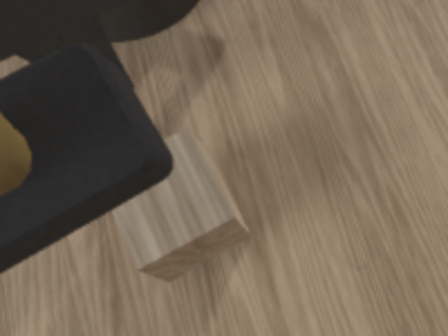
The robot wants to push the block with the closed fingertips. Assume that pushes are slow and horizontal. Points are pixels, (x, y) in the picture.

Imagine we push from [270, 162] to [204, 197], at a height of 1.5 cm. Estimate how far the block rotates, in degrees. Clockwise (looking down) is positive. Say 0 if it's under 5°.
0
